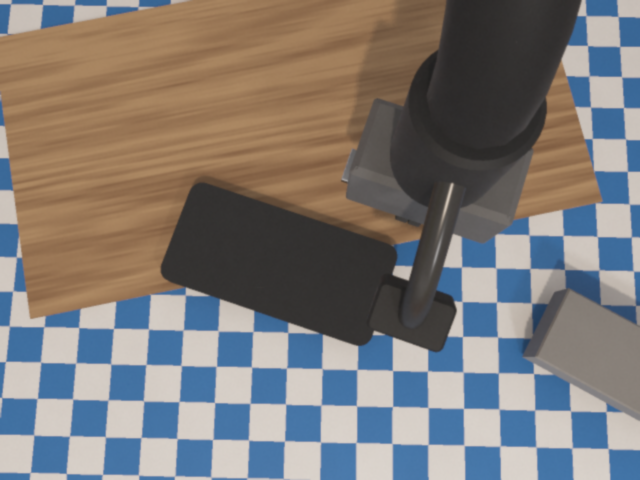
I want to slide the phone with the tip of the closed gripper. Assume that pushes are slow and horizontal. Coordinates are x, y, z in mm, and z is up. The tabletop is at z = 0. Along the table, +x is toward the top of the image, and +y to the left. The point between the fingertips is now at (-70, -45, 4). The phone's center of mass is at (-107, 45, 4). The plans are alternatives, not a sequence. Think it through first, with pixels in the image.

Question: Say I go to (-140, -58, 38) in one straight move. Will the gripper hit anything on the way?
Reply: Path of the gripper's tip: (410, 210) to (441, 308)
Height above the table: 4 mm to 38 mm
Nothing is in the way.
Answer: No

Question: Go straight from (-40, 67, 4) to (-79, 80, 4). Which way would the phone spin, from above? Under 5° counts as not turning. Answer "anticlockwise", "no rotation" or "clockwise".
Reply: Center of mass: (279, 263)
Path: (249, 169) to (229, 223)
Looking along the push, its line passes 42 mm right of the center of mass.
Pushing on the right turns it counterclockwise.
Answer: anticlockwise

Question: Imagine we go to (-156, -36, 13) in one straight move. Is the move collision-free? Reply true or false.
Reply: Path of the gripper's tip: (410, 210) to (401, 335)
Height above the table: 4 mm to 13 mm
After 21 mm, a finger hits the phone at (393, 248).
Answer: false

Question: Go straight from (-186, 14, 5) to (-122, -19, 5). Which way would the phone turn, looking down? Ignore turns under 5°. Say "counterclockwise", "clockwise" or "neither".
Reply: Center of mass: (279, 263)
Path: (325, 382) to (373, 285)
Looking along the push, its line passes 64 mm right of the center of mass.
Pushing on the right turns it counterclockwise.
Answer: counterclockwise

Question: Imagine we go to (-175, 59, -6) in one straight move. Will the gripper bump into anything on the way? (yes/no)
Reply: Path of the gripper's tip: (410, 210) to (259, 365)
Height above the table: 4 mm to -6 mm
After 21 mm, a finger hits the phone at (384, 242).
Answer: yes
